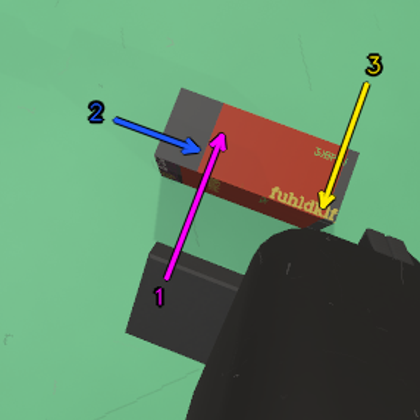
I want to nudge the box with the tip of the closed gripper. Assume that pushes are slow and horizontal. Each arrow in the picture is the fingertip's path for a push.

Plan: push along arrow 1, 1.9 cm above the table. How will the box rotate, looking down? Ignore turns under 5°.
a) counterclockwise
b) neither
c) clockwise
c

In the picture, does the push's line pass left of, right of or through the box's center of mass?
Left of it

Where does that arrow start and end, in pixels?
From (166, 278) to (221, 135)
